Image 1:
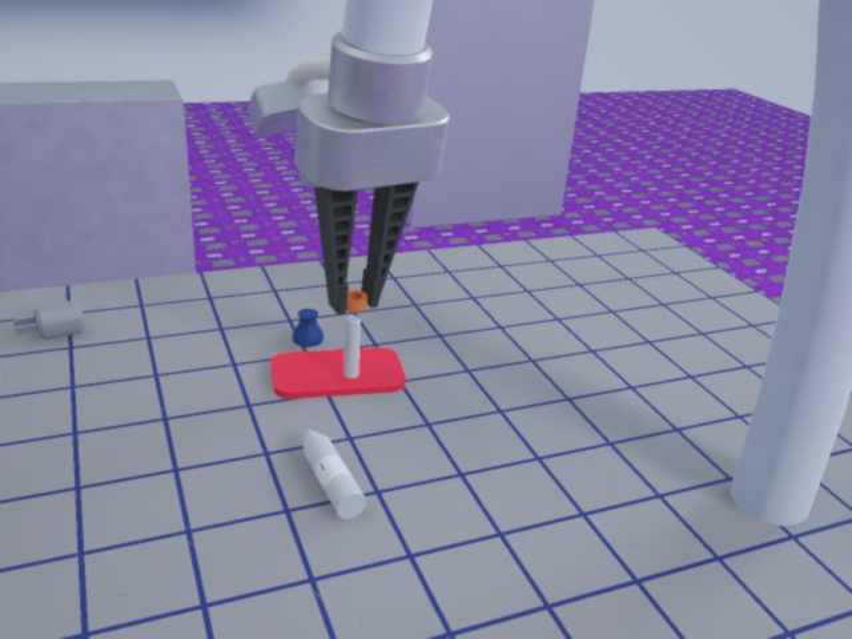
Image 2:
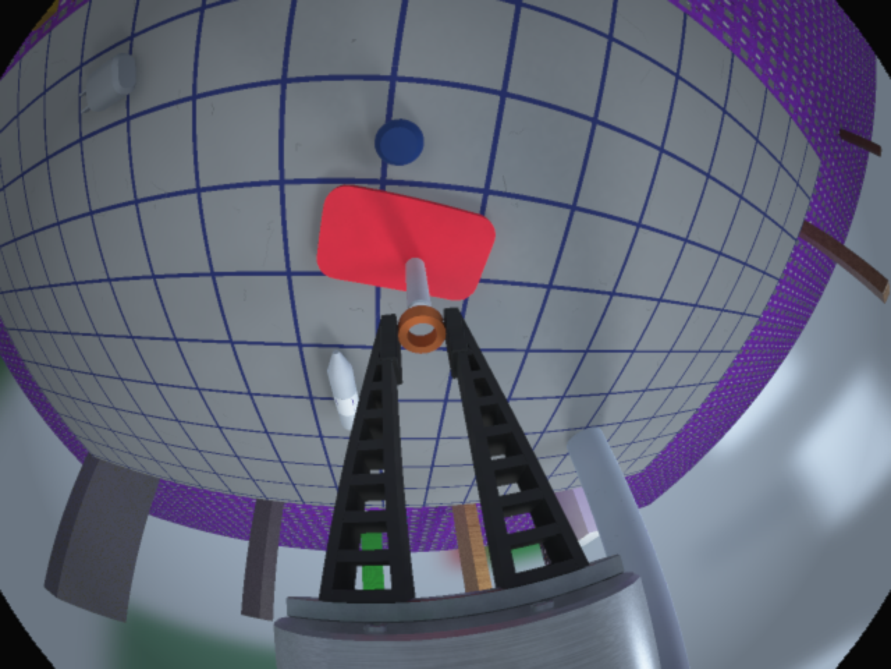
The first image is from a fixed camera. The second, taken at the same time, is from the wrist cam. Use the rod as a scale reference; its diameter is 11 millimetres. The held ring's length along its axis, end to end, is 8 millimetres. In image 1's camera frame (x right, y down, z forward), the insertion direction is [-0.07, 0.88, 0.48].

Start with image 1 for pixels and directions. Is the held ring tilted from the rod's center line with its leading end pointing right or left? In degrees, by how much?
0.0°
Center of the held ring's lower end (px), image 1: (353,306)
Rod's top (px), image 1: (352,318)
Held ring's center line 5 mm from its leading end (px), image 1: (353,300)
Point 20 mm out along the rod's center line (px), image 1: (353,293)
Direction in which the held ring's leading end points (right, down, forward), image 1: [-0.07, 0.88, 0.48]
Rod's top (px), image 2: (419,311)
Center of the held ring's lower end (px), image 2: (420,324)
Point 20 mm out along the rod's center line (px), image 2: (422,338)
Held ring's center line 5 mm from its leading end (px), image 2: (421,331)
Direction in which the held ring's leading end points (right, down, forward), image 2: [-0.12, -0.61, 0.78]
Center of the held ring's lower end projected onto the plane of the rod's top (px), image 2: (419,311)
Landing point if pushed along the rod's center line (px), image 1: (352,318)
